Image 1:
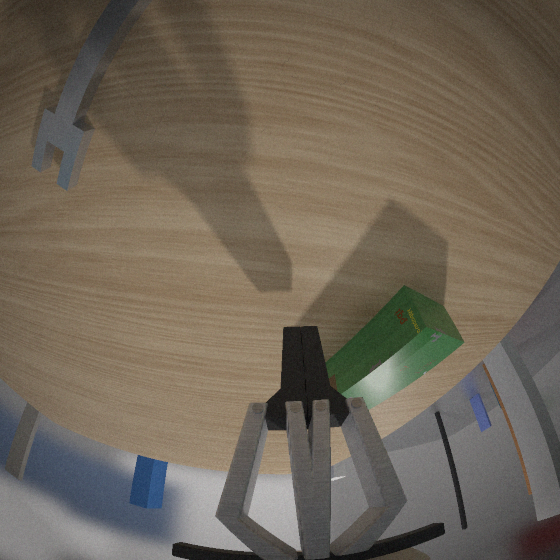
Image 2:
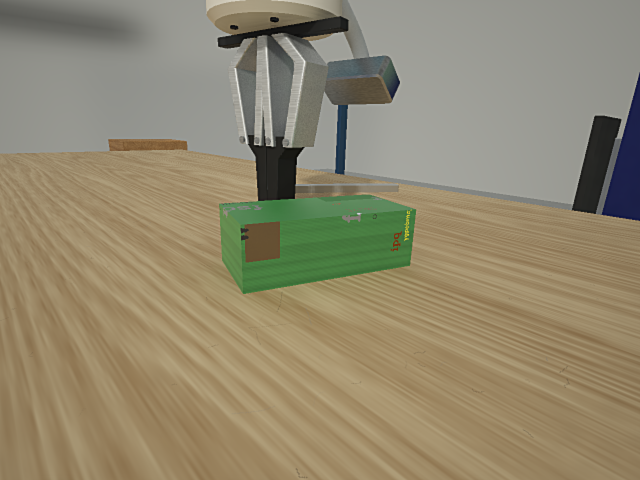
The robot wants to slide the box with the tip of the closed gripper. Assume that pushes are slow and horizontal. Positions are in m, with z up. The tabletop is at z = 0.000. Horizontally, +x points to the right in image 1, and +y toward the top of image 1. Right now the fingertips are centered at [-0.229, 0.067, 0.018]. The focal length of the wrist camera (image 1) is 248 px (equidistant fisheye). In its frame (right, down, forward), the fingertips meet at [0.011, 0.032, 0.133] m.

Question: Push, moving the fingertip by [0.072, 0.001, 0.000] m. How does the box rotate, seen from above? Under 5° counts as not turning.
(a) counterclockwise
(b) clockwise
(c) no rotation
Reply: b
